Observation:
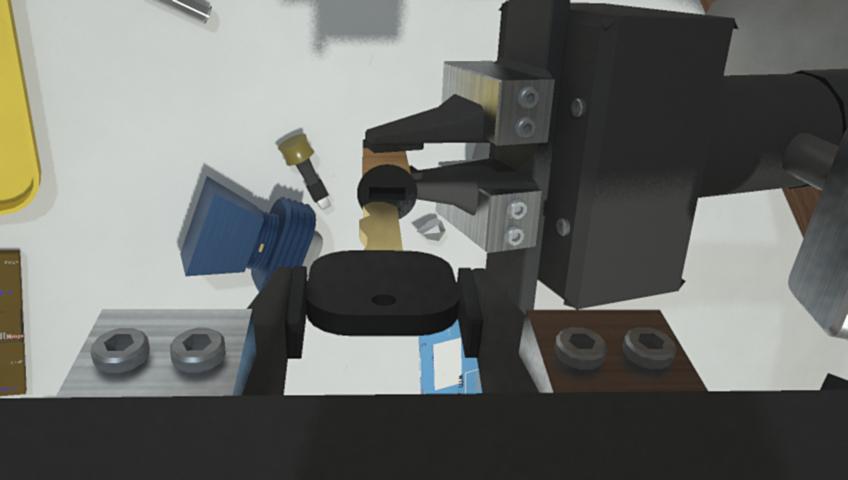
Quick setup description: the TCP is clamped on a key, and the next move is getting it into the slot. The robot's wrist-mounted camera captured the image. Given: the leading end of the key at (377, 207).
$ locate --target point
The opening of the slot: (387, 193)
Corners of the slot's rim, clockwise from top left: (368, 186), (405, 187), (405, 199), (368, 199)
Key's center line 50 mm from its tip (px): (383, 313)
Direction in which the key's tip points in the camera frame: [-0.08, -0.38, 0.92]
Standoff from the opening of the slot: 7.6 mm
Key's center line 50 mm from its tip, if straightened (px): (383, 312)
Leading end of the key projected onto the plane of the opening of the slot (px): (377, 196)
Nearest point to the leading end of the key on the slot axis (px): (388, 204)

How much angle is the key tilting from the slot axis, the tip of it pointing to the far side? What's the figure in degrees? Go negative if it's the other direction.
0

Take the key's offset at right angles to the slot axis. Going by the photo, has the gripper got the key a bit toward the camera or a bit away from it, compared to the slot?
A bit away from the camera, 0.7 mm.

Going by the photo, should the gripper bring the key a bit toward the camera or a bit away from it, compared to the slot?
A bit toward the camera, 0.7 mm.

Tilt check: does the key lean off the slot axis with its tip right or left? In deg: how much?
0°
